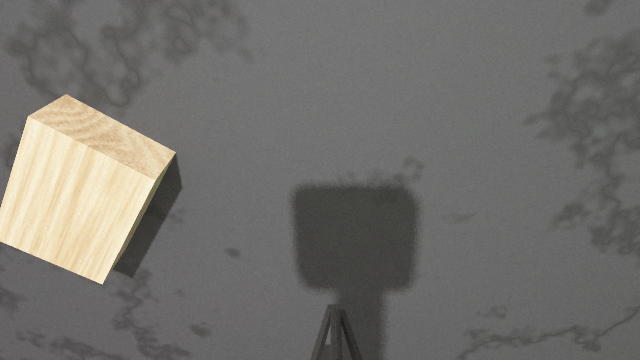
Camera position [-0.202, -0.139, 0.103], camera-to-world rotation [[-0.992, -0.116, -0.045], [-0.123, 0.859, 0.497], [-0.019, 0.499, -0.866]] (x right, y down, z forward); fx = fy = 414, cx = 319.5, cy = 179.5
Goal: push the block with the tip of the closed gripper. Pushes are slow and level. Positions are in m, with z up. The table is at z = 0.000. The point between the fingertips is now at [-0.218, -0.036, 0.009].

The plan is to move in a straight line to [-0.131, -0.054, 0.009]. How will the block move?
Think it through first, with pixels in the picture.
The push goes from [335, 314] to [47, 241].
In the picture, it goes mostly left.
The center of mass is at [85, 194]. Projected to the push's height, it's at [82, 197].
The push's line passes below the center of mass.
Pushing left, below the center of mass, turns it clockwise.
Answer: It slides, and turns clockwise by about 40° (seen from above).

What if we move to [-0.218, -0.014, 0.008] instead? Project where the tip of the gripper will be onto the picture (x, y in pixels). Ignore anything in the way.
[326, 353]
